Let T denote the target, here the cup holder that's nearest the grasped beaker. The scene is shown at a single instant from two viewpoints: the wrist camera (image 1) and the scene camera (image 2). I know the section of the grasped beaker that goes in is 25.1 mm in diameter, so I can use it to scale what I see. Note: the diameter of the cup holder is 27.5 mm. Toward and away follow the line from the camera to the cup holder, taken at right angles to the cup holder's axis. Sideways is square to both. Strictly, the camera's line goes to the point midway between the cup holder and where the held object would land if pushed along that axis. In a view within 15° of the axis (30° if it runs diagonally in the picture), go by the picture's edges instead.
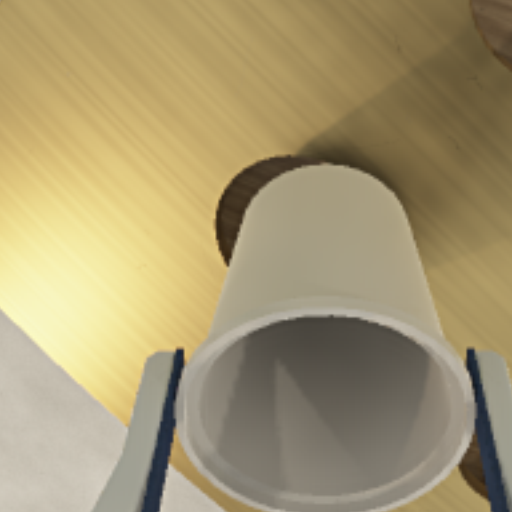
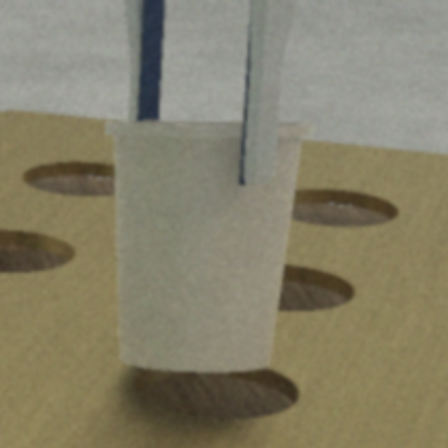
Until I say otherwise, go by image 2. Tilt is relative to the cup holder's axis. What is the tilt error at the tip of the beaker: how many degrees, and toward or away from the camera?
14° toward the camera
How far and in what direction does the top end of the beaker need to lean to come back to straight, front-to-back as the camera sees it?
14° toward the camera
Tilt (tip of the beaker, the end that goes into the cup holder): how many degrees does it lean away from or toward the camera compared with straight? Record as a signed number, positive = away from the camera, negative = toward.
-14°
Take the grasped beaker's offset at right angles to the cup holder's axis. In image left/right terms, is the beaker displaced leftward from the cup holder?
Yes
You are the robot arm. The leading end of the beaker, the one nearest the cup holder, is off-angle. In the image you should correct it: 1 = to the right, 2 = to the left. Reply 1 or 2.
2
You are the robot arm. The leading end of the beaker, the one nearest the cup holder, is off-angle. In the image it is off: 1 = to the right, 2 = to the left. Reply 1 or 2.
1
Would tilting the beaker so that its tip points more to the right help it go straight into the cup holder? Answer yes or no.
no
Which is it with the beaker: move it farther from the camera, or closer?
Move it closer to the camera, 3.0 mm.
